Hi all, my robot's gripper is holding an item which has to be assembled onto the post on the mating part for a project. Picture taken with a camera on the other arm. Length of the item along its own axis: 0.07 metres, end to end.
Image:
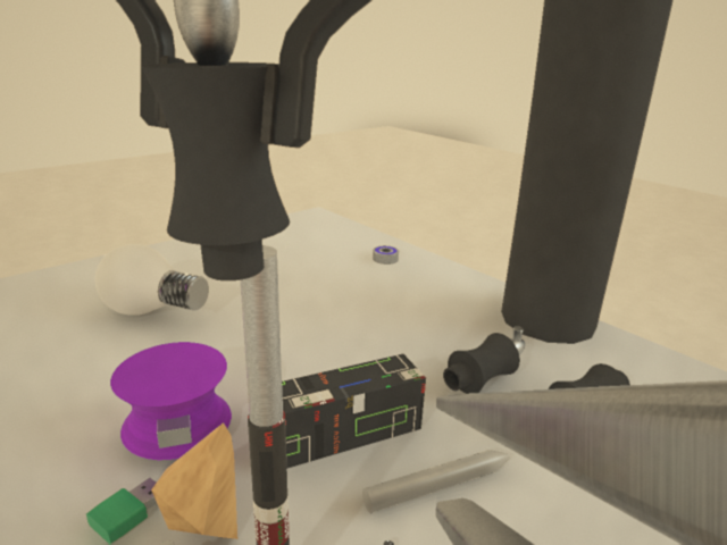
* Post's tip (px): (257, 252)
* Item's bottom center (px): (234, 269)
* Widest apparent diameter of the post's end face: 39 px
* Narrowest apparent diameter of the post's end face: 14 px
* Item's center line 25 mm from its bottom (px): (224, 170)
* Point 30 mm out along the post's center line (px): (252, 144)
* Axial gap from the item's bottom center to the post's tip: 2.0 mm
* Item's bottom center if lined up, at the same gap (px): (257, 245)
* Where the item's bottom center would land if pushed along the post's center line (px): (234, 276)
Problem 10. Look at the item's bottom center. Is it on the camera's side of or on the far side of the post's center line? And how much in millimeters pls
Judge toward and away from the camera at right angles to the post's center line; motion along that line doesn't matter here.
15.5 mm to the camera's side
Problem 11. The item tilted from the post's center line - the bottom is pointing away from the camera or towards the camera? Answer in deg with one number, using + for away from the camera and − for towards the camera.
-1.1
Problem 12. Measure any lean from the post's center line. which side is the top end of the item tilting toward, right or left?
left
